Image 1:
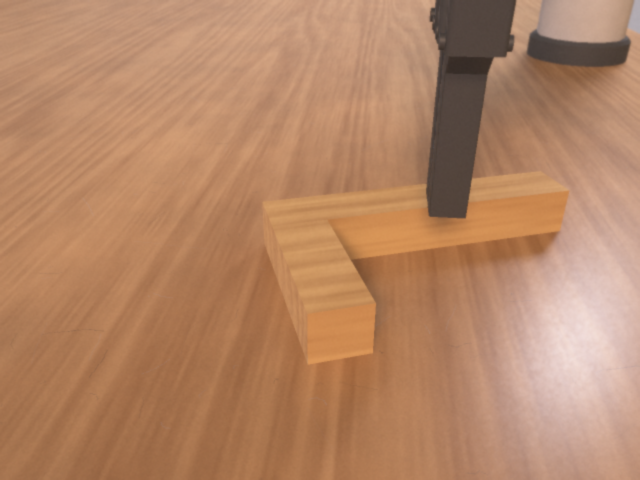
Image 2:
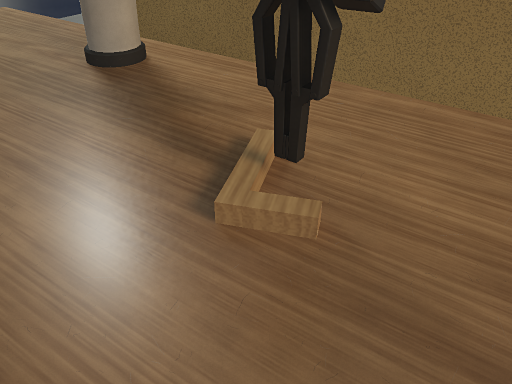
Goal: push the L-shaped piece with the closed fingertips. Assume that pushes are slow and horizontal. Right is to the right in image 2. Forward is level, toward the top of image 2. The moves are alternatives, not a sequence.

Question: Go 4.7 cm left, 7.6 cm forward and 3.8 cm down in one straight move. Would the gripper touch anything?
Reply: Yes

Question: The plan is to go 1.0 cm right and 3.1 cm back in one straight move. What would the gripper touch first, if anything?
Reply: Nothing

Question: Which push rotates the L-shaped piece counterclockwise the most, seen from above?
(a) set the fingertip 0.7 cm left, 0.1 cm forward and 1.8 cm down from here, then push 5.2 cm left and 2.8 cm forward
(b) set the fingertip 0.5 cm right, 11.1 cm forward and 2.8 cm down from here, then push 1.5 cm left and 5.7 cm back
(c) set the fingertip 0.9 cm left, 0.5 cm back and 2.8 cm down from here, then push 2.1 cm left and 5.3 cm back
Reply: (a)

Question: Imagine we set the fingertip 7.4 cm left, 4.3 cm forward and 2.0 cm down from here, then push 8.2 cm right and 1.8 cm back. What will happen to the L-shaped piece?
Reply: It slides, and turns clockwise by about 40° (seen from above).

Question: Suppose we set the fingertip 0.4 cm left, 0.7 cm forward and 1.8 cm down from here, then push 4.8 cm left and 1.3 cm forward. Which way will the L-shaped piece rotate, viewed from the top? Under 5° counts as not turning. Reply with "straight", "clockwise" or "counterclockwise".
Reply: counterclockwise

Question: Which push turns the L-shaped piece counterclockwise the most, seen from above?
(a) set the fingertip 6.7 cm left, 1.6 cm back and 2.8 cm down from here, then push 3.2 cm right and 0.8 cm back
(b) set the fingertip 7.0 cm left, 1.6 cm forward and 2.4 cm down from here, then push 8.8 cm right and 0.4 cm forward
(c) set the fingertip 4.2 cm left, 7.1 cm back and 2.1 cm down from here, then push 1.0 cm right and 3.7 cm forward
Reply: (a)

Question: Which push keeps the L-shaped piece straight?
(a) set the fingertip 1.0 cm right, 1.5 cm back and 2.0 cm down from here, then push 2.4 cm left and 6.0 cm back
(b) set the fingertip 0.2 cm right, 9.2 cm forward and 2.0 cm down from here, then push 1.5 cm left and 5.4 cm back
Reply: (b)

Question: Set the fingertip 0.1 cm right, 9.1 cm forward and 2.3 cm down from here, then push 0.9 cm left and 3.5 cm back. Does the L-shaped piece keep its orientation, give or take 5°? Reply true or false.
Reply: true

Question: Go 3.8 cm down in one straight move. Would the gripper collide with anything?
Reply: Yes.
